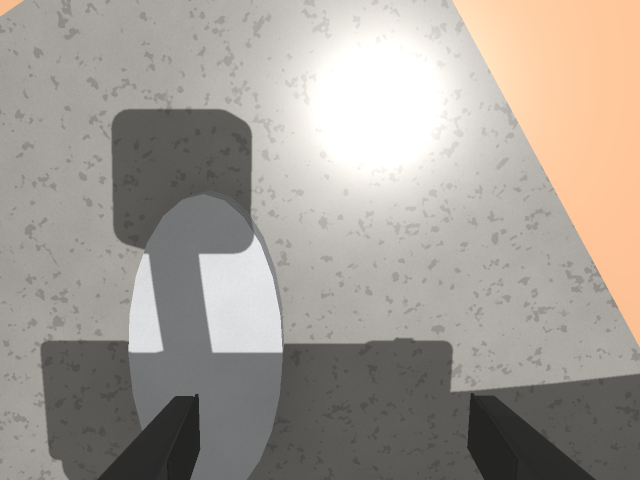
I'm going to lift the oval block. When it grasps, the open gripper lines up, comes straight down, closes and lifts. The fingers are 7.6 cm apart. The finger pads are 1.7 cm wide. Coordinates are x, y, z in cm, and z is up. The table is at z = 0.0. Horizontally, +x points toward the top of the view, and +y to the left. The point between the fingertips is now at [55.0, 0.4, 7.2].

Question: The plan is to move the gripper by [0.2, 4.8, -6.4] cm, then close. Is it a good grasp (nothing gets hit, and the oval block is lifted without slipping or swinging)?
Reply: Yes.

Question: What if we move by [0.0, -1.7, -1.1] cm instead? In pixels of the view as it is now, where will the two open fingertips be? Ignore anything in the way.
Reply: [262, 402] and [512, 401]

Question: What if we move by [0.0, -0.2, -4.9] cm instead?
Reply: [230, 354] and [435, 354]

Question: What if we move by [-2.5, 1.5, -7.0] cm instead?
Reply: [196, 391] and [380, 391]

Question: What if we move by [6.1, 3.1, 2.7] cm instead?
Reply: [17, 220] and [378, 223]

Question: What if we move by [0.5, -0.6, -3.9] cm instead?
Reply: [236, 351] and [453, 351]

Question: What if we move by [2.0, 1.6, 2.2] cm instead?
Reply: [107, 392] and [432, 391]

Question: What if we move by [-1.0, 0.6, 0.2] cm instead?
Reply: [178, 457] and [448, 455]

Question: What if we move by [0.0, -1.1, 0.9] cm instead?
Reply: [235, 438] and [520, 437]
